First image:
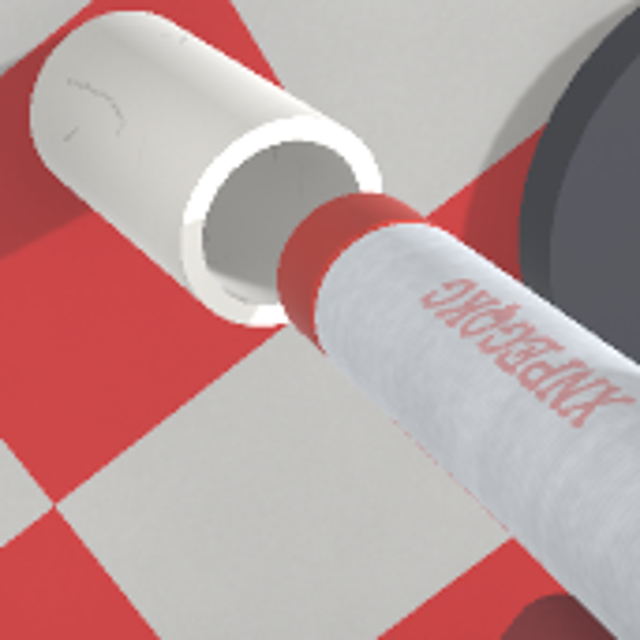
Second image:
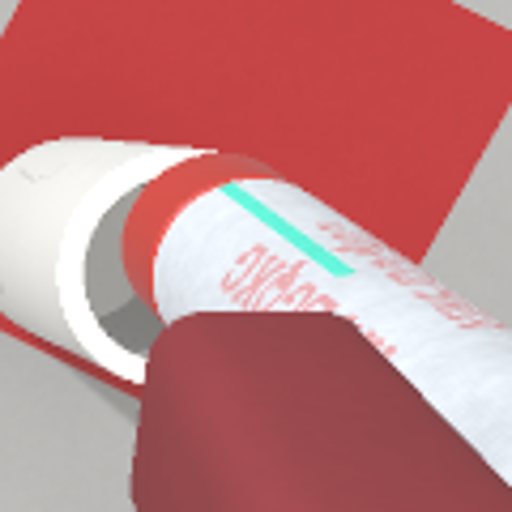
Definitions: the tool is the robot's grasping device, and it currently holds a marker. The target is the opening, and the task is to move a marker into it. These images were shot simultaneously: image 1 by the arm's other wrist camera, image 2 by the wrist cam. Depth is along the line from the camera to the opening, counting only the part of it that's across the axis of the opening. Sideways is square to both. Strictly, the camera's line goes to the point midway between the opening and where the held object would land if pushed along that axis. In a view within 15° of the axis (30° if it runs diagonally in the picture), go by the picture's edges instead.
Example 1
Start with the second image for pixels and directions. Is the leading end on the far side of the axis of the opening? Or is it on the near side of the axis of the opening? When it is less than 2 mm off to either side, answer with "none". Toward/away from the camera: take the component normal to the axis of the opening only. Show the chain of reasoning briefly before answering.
The second image: leading end at (207, 237), opening at (178, 269)
The first image: leading end at (349, 266), opening at (282, 224)
Let g be the gap along the axis, d the offset away from the second image's camera, and s the offset downward in the second image
s ≈ -2.5 mm
In the second image it looks 1.0 mm out along the axis: 0.27 g + 0.96 d + 0.03 s = 1.0
In the first image it looks 5.7 mm out along the axis: 0.55 g - 0.08 d - 0.83 s = 5.7
Solving: g = 6.5 mm, d = -0.7 mm
Final answer: none

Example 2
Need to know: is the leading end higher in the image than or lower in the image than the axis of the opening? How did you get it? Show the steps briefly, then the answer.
Leading end at (207, 237), opening at (178, 269)
Gap along the axis ≈ 6.4 mm
Pushed straight in, it lands at (180, 231)
Its miss has a component of 37.4 px toward the top of the picture
Scale that way ≈ 15.13 px/mm
Offset = 37.4 / 15.13 = 2.5 mm
Final answer: higher

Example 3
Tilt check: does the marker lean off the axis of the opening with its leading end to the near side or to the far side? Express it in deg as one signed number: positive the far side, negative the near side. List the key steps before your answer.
Leading end at (207, 237)
10 mm back along its center line: (251, 274)
If it were straight, that would be at (253, 247)
The difference has a component of 7.0 px to the far side
At about 16.52 px/mm, that's 7.0 / 16.52 = 0.4 mm
Its rear end leans asin(0.4 / 10) = 2° that way, so its leading end points to the near side
Final answer: -2
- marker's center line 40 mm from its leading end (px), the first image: (603, 475)
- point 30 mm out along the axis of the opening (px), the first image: (499, 383)
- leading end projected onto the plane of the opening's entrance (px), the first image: (308, 236)
